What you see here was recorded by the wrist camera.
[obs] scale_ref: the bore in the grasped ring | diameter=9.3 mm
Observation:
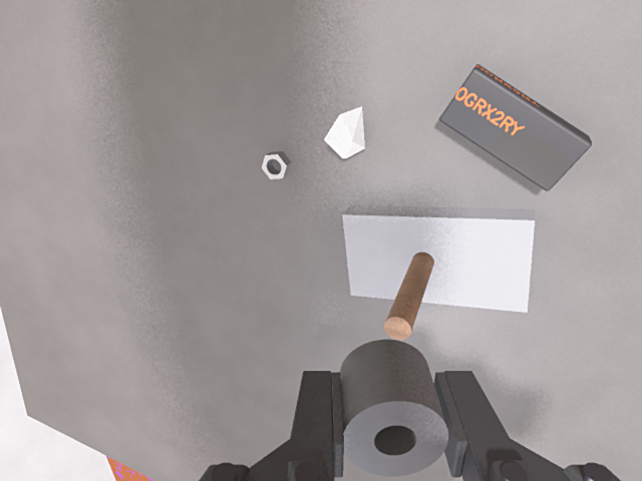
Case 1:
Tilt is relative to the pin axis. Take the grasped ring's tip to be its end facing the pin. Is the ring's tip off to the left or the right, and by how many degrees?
The left, 20°
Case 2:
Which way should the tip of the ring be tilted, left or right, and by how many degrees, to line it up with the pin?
Right, 20 degrees
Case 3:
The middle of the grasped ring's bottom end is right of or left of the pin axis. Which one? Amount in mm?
right, 0.9 mm
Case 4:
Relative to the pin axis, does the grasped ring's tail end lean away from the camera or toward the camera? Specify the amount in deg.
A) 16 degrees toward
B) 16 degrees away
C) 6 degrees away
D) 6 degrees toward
D
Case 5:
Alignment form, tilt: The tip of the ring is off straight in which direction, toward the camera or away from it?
The tip is off straight by 6° away from the camera.
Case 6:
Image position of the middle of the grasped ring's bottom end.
(383, 374)
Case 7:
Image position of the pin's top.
(397, 328)
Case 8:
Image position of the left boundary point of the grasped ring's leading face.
(340, 366)
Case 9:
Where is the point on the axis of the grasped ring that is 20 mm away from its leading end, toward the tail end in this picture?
(394, 437)
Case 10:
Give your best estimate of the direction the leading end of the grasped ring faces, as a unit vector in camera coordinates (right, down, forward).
[0.00, -0.44, 0.90]
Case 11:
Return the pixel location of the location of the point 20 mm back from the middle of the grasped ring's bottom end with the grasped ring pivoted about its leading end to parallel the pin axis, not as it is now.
(361, 434)
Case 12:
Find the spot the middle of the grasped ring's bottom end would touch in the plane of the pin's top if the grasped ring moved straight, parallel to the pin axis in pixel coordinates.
(400, 330)
